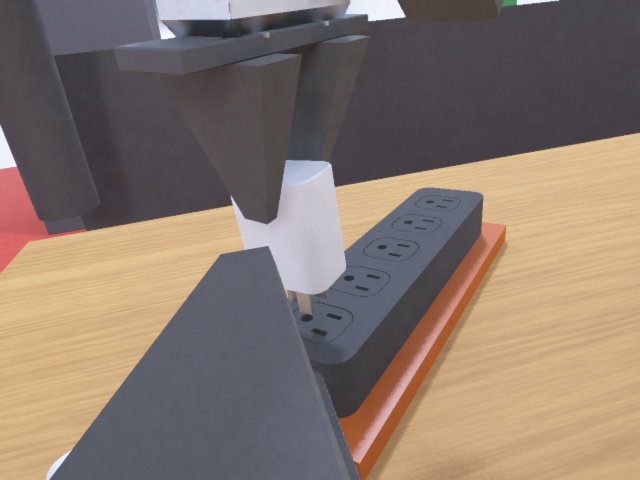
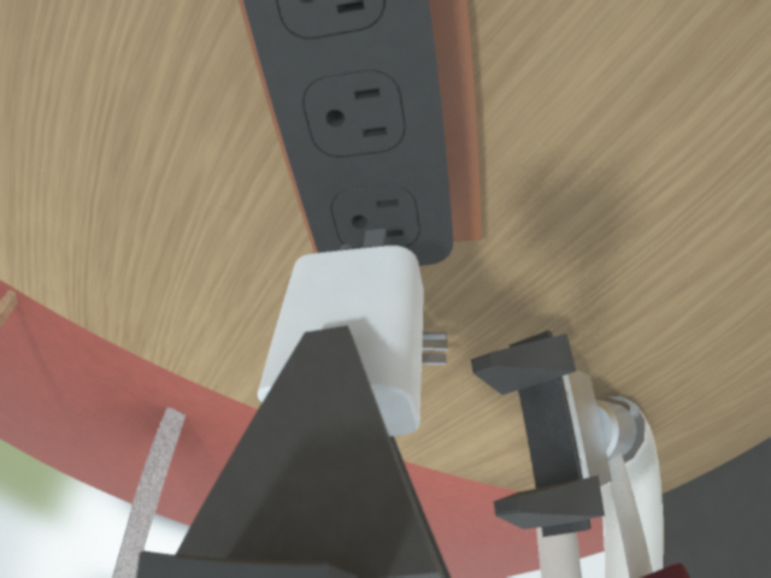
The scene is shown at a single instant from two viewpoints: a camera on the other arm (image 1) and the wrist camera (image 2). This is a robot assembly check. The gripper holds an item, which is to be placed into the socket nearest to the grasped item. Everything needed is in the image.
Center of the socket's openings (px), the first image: (317, 321)
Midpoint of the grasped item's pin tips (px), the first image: (305, 302)
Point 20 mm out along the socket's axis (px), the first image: (312, 283)
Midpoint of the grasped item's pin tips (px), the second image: (364, 246)
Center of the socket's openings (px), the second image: (375, 220)
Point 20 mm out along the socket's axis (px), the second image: (371, 256)
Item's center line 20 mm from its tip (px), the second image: (357, 290)
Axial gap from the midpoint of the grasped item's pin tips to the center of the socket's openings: 11 mm
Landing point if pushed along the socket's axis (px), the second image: (367, 227)
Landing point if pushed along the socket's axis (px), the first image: (307, 322)
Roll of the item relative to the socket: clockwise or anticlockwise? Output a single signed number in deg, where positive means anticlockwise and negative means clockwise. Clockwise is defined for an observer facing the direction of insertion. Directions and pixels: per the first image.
2
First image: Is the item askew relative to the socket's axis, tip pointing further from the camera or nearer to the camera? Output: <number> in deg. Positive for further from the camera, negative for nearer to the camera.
1
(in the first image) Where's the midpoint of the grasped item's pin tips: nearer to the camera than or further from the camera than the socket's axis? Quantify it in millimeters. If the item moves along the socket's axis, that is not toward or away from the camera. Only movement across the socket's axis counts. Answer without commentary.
0 mm
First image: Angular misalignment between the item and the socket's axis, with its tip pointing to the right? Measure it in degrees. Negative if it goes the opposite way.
3
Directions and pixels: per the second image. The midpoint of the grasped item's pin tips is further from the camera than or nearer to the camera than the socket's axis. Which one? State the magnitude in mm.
Further, 4 mm
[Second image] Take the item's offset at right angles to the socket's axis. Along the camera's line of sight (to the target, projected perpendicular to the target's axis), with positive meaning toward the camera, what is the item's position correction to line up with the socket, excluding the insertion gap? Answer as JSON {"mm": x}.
{"mm": 4}
